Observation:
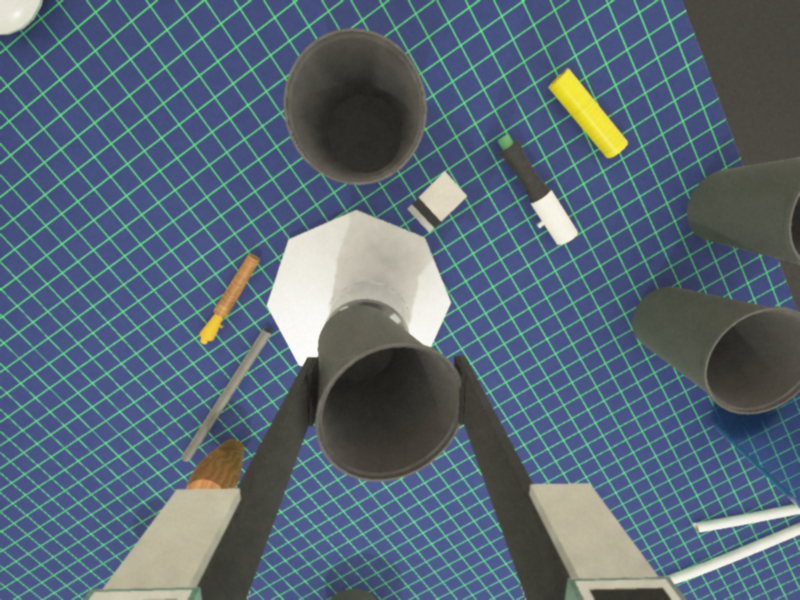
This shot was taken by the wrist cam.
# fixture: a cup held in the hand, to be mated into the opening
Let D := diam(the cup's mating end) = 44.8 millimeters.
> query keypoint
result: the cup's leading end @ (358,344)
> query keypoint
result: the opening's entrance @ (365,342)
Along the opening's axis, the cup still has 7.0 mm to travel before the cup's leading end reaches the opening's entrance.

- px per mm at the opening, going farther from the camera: 1.6
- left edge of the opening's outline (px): (324,335)
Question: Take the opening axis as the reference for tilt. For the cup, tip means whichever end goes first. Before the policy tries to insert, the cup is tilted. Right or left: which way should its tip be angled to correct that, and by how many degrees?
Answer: Right, 15 degrees
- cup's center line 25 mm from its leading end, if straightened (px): (354,363)
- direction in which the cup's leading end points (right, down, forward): [-0.29, -0.26, 0.92]
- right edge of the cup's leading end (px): (396,346)
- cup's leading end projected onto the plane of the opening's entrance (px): (359,339)
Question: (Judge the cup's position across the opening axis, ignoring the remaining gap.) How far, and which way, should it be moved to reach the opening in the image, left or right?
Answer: 3.8 mm right
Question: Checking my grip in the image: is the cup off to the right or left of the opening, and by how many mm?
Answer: Left, 3.8 mm
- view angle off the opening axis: 22 deg
